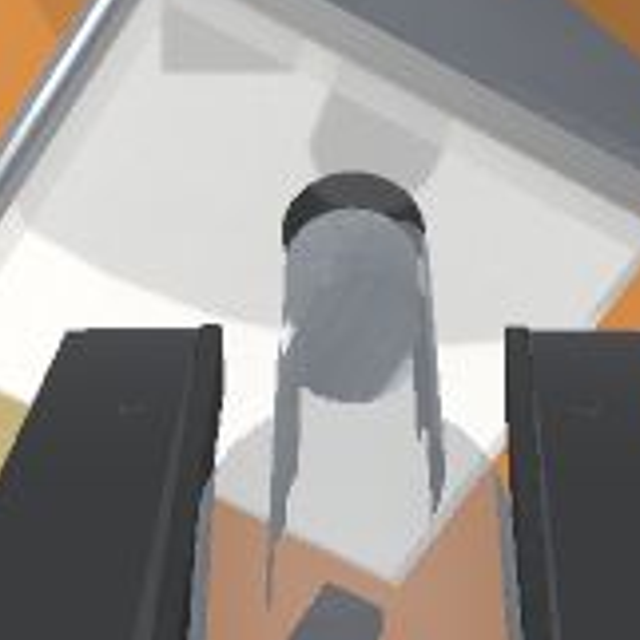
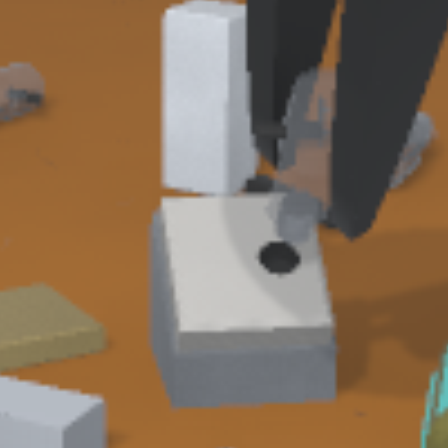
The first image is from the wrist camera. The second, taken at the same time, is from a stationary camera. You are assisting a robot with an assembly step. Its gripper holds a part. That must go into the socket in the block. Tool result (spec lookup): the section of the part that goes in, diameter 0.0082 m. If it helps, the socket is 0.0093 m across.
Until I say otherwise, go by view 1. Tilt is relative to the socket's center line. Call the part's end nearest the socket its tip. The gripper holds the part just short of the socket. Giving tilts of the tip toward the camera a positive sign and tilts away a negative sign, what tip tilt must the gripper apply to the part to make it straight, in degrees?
+2.9°
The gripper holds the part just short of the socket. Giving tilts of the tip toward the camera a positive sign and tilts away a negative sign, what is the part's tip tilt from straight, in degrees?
-2.9°
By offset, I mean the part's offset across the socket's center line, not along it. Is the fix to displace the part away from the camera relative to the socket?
Yes
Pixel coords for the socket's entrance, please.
(353, 234)
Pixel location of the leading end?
(351, 264)
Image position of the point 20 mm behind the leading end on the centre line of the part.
(354, 458)
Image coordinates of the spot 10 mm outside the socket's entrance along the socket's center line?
(350, 323)
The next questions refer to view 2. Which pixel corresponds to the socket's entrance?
(279, 257)
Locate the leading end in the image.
(292, 231)
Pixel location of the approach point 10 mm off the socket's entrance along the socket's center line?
(284, 228)
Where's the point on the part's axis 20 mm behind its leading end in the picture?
(309, 169)
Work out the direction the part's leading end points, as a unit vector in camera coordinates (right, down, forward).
[-0.11, 0.52, 0.85]
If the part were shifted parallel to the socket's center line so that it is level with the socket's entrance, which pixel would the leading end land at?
(288, 252)
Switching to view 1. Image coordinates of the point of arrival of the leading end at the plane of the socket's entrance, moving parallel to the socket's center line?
(354, 199)
